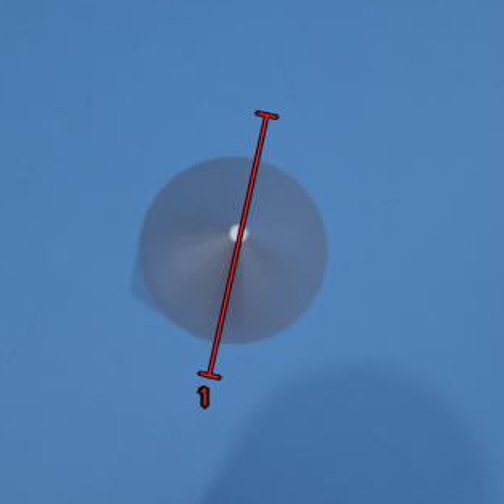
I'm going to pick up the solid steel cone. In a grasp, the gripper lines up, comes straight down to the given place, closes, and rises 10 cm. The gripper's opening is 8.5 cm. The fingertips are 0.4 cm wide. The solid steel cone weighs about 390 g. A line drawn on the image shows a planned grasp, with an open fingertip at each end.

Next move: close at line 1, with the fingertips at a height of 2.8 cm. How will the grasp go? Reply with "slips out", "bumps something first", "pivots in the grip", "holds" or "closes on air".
slips out
